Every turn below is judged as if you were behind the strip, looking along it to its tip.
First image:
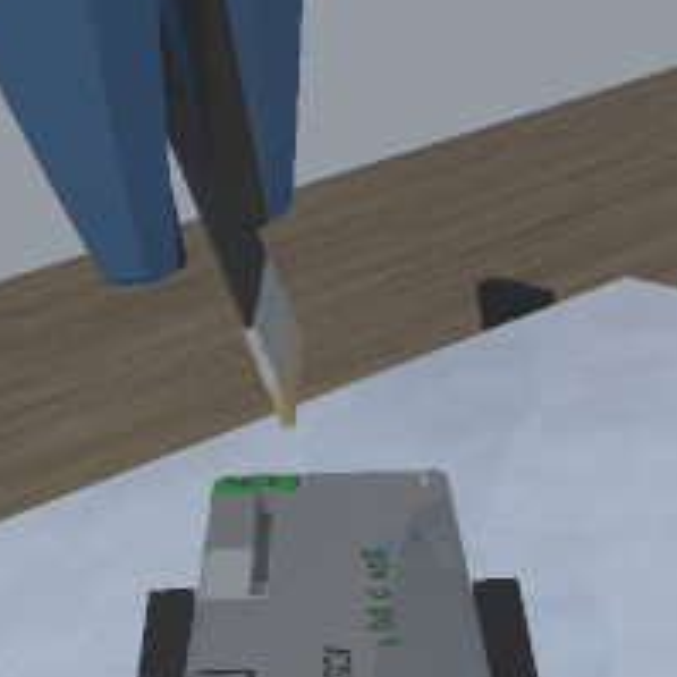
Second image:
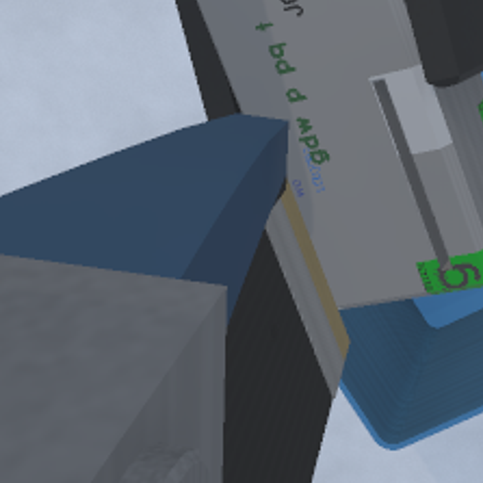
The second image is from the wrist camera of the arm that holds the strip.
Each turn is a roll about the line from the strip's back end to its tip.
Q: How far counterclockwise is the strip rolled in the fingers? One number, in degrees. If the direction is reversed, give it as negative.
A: 23
